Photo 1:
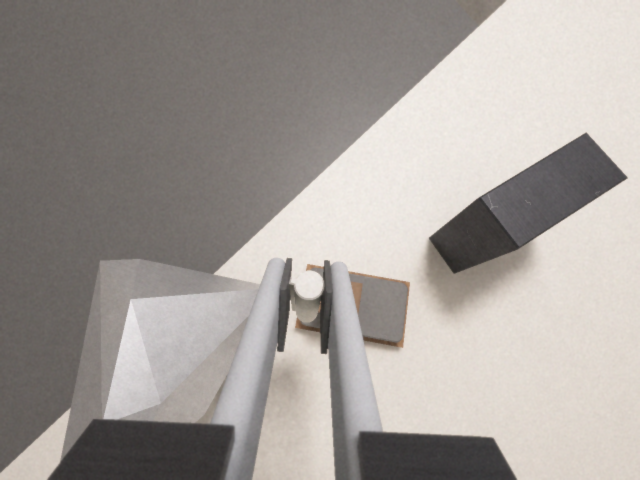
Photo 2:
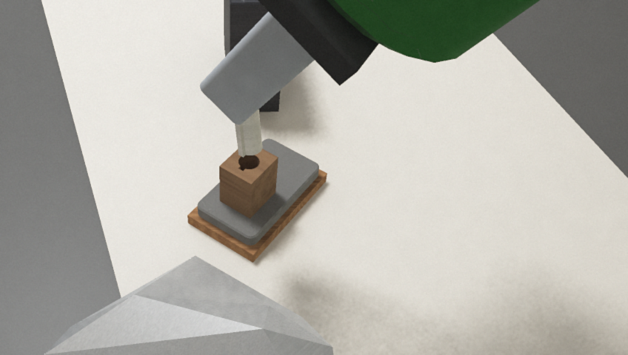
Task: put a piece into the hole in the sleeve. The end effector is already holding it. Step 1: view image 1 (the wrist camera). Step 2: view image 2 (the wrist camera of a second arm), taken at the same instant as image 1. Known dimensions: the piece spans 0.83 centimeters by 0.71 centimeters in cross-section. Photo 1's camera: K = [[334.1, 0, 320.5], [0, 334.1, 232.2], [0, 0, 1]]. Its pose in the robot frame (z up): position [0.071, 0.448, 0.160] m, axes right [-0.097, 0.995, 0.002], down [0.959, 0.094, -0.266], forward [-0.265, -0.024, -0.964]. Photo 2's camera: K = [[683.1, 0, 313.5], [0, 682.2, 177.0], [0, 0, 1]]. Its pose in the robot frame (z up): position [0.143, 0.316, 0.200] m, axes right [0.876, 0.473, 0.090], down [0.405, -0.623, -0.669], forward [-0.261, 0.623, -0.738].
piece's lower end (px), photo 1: (306, 311)
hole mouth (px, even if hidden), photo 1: (340, 297)
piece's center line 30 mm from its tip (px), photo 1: (308, 288)
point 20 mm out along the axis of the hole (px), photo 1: (343, 292)
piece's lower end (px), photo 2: (251, 148)
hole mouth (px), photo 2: (249, 161)
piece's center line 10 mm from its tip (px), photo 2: (248, 123)
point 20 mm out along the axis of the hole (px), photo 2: (250, 119)
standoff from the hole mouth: 20 mm
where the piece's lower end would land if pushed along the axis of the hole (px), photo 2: (249, 191)
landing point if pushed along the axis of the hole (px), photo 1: (308, 313)
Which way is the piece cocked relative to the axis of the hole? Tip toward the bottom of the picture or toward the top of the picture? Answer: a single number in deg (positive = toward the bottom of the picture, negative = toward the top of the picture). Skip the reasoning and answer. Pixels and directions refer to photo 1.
+8
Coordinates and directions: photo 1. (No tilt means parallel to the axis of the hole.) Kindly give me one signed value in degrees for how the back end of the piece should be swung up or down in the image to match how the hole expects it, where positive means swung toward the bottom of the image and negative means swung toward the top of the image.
+8°
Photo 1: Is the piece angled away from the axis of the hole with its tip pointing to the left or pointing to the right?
left
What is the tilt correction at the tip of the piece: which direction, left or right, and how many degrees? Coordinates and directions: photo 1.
Right, 3°
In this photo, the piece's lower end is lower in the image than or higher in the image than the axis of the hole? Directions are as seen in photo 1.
lower
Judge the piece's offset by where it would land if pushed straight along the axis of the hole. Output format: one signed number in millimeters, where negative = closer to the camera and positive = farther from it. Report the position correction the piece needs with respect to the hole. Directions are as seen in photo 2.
14
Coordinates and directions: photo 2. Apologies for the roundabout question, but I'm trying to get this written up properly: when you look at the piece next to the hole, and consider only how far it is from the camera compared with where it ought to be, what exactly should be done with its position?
Move it farther from the camera
